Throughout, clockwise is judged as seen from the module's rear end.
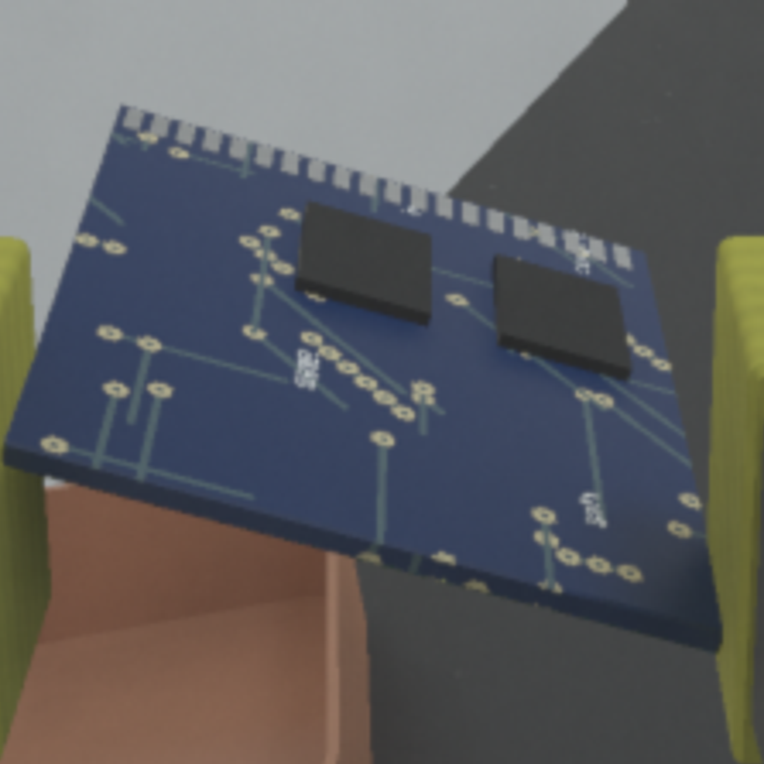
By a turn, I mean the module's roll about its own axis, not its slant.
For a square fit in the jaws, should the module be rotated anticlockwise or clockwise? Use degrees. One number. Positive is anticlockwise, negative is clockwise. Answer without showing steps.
18
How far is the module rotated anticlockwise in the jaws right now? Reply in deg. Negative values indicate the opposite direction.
-18
